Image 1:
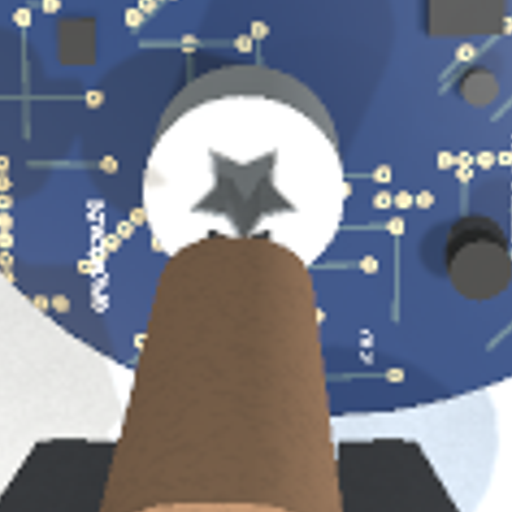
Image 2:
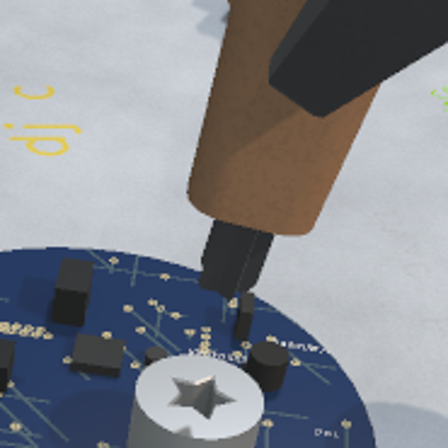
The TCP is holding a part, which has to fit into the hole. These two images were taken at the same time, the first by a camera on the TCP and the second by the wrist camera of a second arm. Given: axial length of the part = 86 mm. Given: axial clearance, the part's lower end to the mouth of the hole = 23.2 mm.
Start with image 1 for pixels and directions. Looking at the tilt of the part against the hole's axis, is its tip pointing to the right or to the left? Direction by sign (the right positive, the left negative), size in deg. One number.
0
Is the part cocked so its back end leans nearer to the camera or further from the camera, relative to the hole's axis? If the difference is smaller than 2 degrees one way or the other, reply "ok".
Further
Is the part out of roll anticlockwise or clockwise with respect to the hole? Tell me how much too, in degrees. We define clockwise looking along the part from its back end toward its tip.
0 degrees
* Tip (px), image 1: (240, 261)
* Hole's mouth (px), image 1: (243, 193)
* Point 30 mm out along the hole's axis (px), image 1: (239, 283)
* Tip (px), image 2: (222, 284)
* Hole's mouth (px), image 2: (199, 395)
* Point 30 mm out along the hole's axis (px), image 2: (228, 249)
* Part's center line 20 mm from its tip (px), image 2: (259, 178)
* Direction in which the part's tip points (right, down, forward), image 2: [-0.18, 0.70, 0.69]
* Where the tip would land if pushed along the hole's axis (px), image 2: (200, 395)
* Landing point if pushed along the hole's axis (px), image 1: (243, 194)
